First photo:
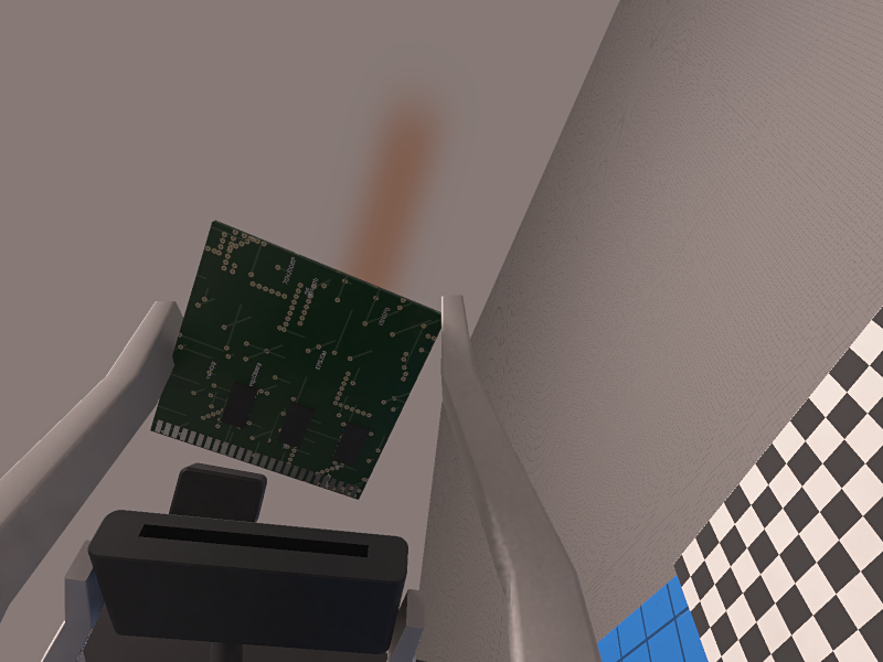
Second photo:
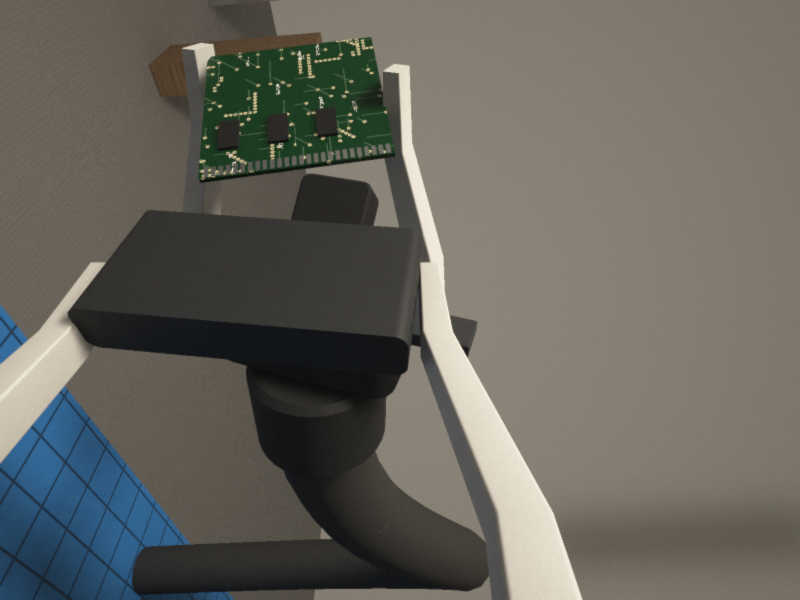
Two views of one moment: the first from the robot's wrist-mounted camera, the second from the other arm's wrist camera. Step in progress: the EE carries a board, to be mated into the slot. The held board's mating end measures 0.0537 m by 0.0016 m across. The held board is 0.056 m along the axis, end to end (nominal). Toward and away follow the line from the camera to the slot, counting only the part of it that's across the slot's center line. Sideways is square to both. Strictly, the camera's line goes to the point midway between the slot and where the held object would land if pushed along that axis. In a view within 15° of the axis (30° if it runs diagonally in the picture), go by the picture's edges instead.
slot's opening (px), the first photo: (256, 541)
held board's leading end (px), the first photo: (258, 465)
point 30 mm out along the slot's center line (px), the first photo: (253, 460)
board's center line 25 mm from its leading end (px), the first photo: (290, 384)
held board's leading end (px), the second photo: (298, 168)
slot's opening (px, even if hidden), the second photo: (282, 234)
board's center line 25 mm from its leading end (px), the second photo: (294, 108)
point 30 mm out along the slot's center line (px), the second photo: (309, 174)
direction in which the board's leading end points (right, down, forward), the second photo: [0.15, 0.84, -0.52]
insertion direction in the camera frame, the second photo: [-0.11, 0.71, -0.69]
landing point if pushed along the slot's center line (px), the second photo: (283, 198)
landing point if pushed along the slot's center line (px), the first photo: (259, 501)
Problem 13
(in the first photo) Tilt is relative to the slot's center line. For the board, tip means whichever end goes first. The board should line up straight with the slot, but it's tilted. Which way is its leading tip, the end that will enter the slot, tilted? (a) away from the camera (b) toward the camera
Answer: b
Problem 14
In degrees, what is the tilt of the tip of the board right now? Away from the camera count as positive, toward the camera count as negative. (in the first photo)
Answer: -8°
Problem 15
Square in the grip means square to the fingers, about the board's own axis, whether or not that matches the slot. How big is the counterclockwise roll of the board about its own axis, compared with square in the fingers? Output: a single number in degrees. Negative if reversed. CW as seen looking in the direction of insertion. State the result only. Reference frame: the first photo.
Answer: +3
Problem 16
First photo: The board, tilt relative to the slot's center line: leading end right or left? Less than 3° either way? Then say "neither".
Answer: left
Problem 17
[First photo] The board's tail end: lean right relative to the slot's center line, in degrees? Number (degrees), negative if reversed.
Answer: +18
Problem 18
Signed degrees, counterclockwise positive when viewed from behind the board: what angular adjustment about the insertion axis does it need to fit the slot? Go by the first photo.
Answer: +2
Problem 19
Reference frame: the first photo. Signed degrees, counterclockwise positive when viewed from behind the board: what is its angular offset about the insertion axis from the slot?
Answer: -2
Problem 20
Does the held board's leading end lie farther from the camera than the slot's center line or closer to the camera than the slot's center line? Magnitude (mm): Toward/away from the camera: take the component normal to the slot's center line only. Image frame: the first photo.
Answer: 11.9 mm farther
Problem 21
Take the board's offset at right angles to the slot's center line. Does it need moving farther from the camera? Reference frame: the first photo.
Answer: No.
